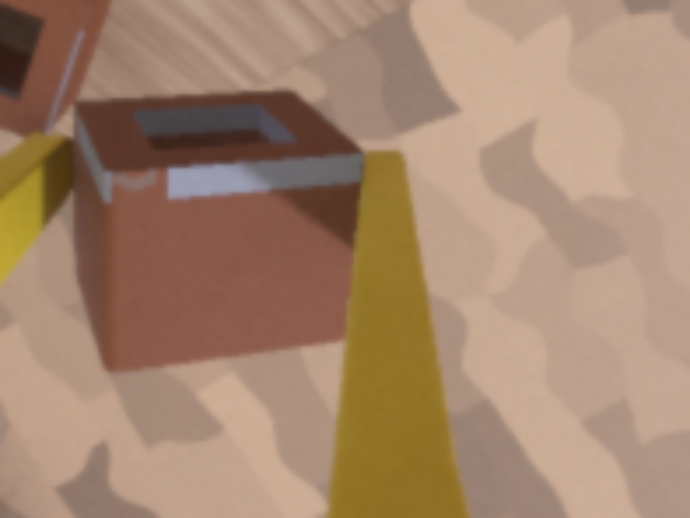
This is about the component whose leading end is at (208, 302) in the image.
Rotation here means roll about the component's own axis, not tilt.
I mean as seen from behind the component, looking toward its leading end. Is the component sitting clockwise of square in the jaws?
no
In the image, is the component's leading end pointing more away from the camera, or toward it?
away
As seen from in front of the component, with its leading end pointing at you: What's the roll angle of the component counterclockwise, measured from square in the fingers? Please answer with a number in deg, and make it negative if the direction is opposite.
-22
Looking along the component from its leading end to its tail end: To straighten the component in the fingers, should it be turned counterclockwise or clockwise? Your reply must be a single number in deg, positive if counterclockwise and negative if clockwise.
22
